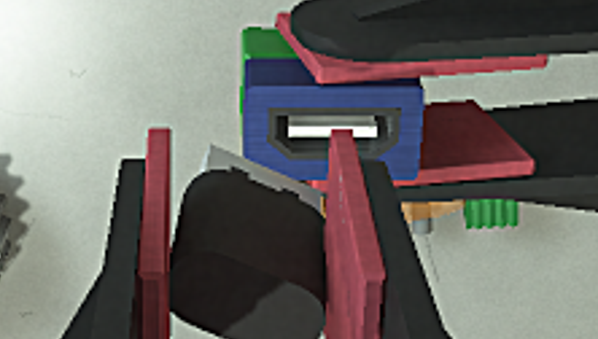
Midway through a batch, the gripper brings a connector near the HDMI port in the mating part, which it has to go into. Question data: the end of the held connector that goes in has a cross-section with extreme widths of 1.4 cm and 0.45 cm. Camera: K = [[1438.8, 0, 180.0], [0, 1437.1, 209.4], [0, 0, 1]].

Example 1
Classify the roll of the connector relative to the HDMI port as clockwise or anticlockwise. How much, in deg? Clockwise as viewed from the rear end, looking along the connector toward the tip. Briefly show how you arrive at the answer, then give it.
Across its tip, its midline runs from (202, 158) to (313, 206)
Matched to the HDMI port, that would run from (197, 180) to (319, 185)
So it's rolled about 23° clockwise
Answer: clockwise, 23°
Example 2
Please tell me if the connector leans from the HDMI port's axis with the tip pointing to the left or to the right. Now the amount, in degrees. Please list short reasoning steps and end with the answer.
Tip at (258, 182)
20 mm back along its center line: (249, 266)
If it were straight, that would be at (265, 266)
The difference has a component of 16.0 px to the left
At about 9.75 px/mm, that's 16.0 / 9.75 = 1.6 mm
Its rear end leans asin(1.6 / 20) = 5° that way, so its tip points to the right
Answer: right, 5°
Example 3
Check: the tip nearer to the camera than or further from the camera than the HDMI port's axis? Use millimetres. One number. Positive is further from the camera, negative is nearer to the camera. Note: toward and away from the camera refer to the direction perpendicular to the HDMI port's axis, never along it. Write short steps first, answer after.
Tip at (258, 182), HDMI port at (333, 134)
Gap along the axis ≈ 19.3 mm
Pushed straight in, it lands at (252, 116)
Its miss has a component of 29.0 px nearer to the camera
Scale that way ≈ 7.2 px/mm
Offset = 29.0 / 7.2 = 4.0 mm
Answer: -4.0
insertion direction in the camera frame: [0.01, -0.45, 0.89]
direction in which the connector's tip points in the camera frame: [0.10, -0.45, 0.89]
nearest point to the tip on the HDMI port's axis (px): (347, 201)
